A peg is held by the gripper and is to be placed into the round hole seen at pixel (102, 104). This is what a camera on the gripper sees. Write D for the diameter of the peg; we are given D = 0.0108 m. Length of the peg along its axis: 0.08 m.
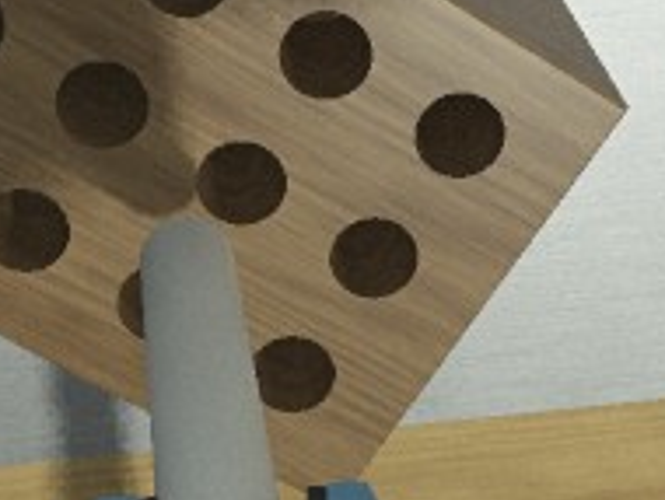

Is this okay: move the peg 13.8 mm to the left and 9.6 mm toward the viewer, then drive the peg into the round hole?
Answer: Not yet. Tilt the peg's rear end 6° to the left, pivoting on its tip. Then make that move, and slide it straight in.

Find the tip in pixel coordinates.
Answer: [186, 259]

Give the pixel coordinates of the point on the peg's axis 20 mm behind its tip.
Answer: [197, 342]

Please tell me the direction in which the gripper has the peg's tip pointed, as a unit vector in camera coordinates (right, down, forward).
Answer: [-0.17, -0.37, 0.92]

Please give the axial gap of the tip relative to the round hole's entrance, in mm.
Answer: 18.7

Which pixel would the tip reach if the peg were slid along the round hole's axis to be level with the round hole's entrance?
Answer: [195, 197]

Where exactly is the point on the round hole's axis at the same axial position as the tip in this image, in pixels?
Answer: [84, 160]
